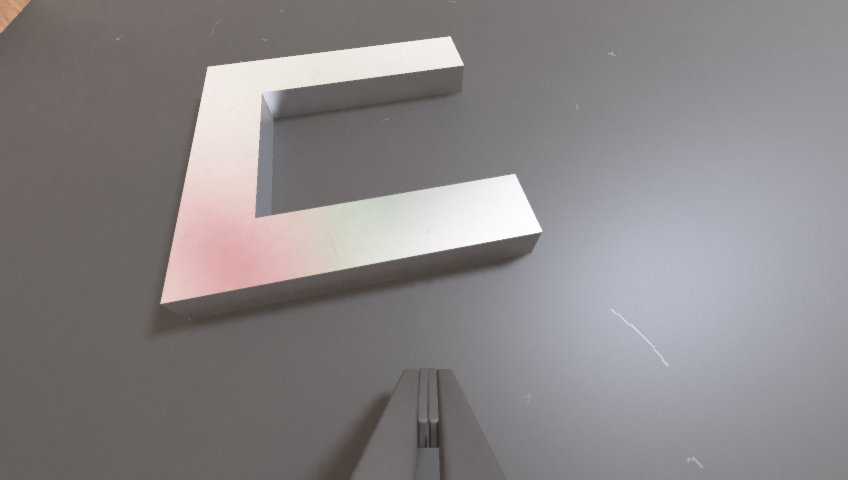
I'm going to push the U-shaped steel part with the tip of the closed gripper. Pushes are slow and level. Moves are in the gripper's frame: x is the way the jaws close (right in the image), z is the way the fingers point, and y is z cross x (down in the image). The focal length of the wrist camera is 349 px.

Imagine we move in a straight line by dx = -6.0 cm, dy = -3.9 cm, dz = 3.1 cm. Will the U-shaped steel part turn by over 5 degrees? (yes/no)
yes

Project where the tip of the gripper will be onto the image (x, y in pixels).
(262, 230)

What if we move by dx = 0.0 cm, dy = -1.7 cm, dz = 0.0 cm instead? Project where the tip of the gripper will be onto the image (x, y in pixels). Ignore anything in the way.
(428, 321)

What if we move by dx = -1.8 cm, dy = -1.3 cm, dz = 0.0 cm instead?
(364, 335)

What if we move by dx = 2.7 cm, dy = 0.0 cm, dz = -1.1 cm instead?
(534, 402)

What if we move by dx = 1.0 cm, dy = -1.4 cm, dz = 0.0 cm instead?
(464, 330)
